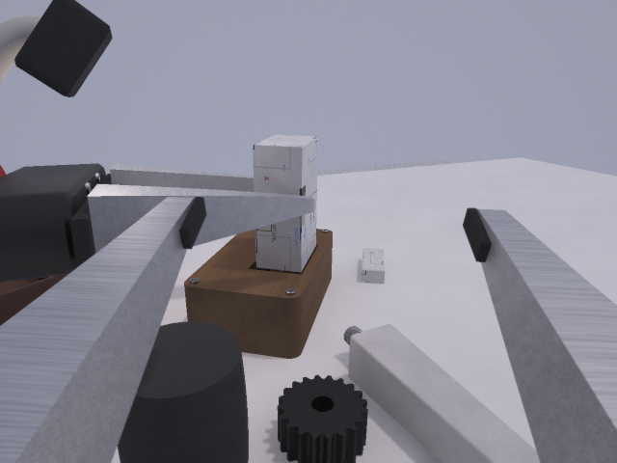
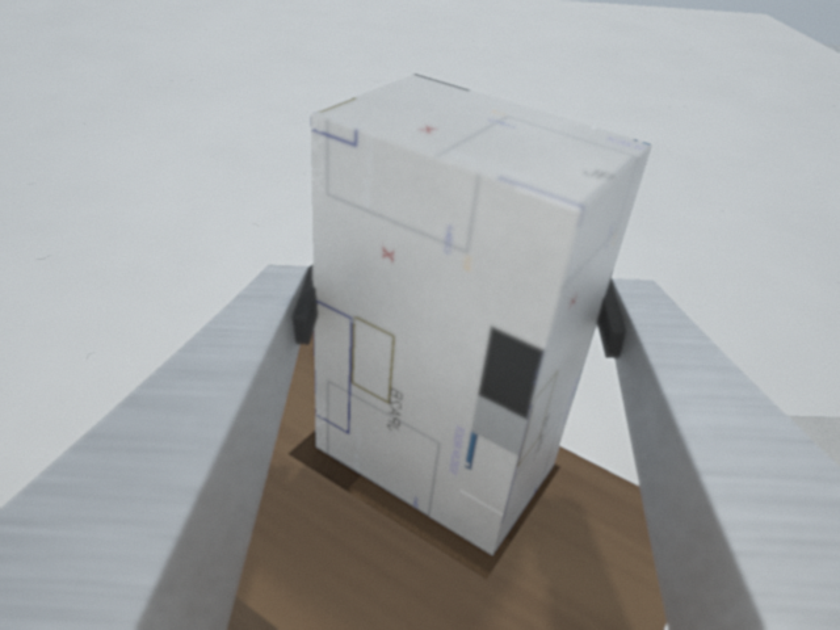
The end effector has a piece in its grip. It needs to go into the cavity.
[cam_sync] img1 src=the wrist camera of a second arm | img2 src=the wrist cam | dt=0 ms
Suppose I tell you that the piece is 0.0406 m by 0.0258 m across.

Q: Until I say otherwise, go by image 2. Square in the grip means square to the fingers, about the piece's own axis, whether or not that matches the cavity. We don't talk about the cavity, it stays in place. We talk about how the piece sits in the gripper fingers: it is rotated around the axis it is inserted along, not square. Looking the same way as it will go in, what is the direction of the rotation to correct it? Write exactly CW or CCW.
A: CCW
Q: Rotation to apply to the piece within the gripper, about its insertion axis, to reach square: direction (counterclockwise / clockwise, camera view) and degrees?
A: counterclockwise, 31°
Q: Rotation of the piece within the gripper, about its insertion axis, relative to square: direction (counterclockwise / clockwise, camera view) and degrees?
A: clockwise, 31°
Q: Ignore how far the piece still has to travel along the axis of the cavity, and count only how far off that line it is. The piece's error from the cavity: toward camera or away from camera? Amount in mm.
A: Away from camera, 1.0 mm.
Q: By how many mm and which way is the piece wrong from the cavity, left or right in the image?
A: 1.9 mm right
